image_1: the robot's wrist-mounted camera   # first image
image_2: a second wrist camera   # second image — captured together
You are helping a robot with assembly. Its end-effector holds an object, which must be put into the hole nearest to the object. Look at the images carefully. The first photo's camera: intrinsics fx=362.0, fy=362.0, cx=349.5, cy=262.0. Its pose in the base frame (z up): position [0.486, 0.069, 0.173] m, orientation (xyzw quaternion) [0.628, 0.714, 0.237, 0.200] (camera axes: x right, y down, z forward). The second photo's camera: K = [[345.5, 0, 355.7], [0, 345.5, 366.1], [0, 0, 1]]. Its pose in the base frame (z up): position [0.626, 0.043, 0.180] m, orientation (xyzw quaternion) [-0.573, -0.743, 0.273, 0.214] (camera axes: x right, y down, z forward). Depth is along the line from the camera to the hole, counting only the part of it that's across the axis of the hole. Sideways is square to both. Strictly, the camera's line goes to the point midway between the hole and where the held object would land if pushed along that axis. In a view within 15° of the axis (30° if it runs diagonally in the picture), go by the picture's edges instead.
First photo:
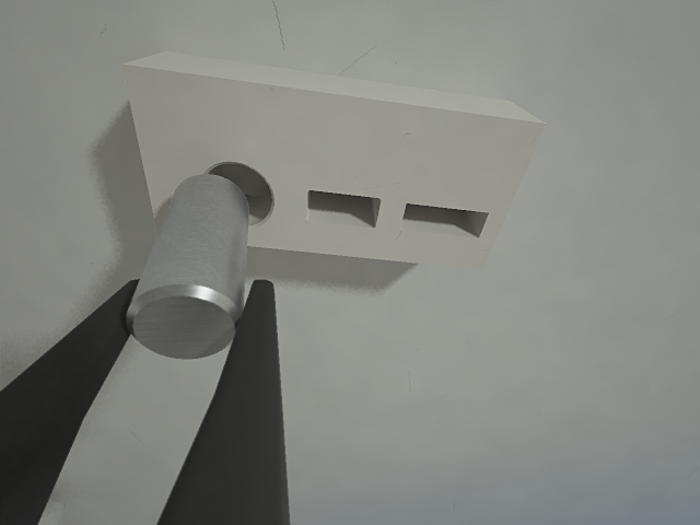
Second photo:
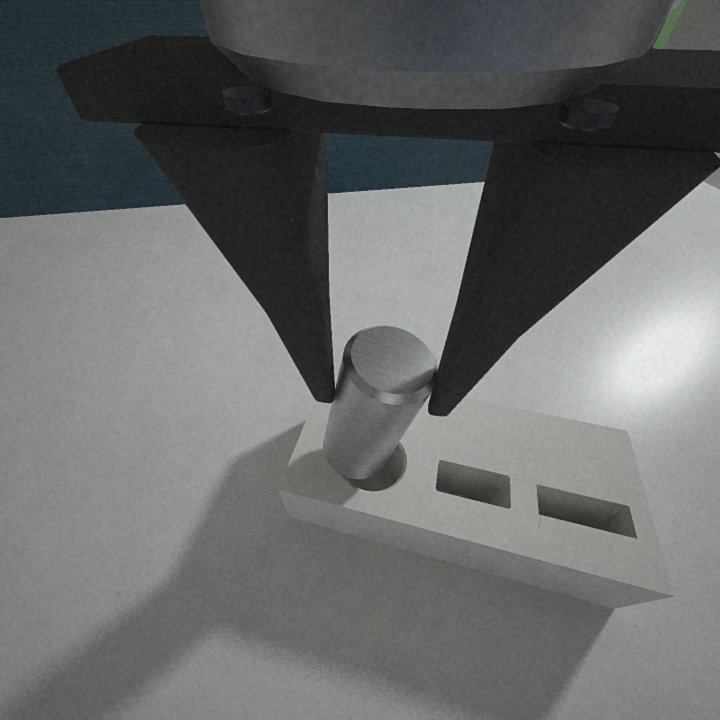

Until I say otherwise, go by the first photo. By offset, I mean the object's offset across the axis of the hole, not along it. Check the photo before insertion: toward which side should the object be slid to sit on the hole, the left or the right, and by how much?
The right, 6.5 mm
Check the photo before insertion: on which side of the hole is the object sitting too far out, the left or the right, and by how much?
The left, 6.5 mm
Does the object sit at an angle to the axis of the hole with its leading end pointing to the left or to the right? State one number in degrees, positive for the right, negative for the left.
-10
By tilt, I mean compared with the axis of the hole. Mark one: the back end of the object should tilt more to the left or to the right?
left
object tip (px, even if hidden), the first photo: (212, 205)
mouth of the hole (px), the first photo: (236, 197)
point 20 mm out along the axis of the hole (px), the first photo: (223, 222)
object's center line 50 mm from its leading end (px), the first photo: (194, 291)
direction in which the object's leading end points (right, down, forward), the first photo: [-0.18, -0.62, 0.76]
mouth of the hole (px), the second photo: (372, 458)
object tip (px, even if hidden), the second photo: (355, 448)
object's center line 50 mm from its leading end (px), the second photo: (381, 385)
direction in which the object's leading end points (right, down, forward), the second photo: [-0.17, 0.58, 0.79]
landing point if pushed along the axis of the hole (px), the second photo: (355, 455)
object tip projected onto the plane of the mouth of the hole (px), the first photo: (217, 197)
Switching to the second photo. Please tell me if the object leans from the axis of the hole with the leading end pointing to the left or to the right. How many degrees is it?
left, 10°
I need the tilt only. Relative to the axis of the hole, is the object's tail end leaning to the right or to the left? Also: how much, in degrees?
right, 10°
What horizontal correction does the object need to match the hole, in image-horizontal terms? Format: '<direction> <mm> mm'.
right 7.7 mm
